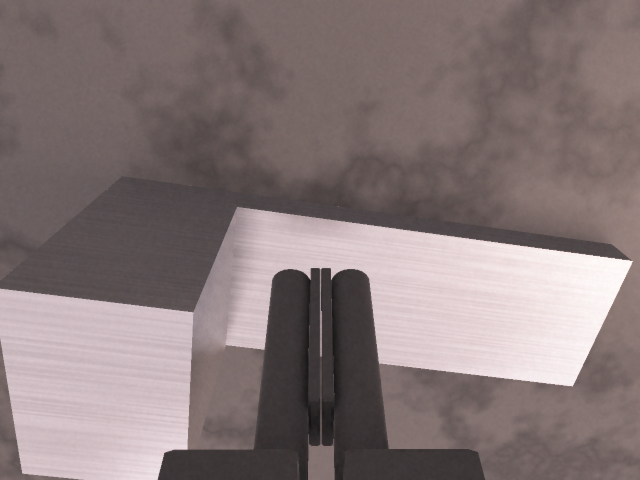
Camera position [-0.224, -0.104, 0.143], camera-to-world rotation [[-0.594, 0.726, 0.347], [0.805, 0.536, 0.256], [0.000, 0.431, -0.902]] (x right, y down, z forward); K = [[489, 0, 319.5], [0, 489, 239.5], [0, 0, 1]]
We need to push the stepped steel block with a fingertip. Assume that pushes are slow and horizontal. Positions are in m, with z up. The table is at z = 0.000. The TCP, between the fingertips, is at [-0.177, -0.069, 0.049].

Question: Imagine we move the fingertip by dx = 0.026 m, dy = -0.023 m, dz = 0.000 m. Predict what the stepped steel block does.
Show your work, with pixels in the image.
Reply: The push goes from [320, 291] to [172, 318].
In the image, it goes mostly left.
The center of mass is at [260, 304]. Projected to the push's height, it's at [249, 362].
The push's line passes above the center of mass.
Pushing left, above the center of mass, turns it counterclockwise.
Answer: It slides, and turns counterclockwise by about 10° (seen from above).
